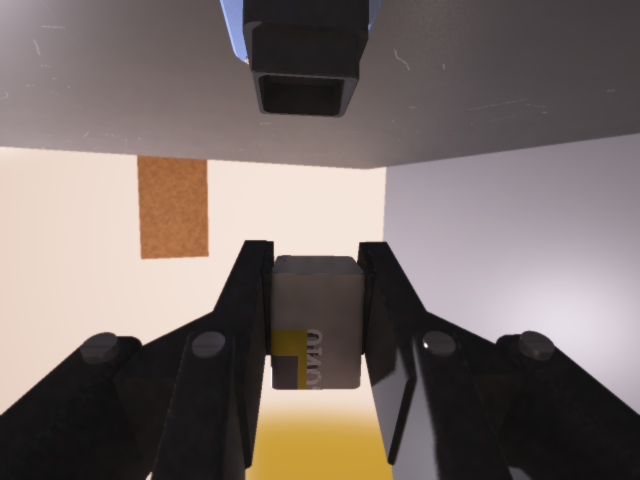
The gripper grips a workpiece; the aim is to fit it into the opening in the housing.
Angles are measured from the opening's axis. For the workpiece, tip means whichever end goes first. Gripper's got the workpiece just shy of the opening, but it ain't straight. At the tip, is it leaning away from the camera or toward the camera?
Toward

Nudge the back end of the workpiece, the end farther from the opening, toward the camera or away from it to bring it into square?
Toward the camera

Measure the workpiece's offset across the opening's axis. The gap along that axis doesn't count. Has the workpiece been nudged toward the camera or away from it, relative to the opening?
Toward it

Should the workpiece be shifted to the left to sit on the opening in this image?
Yes

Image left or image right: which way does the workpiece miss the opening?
Image right
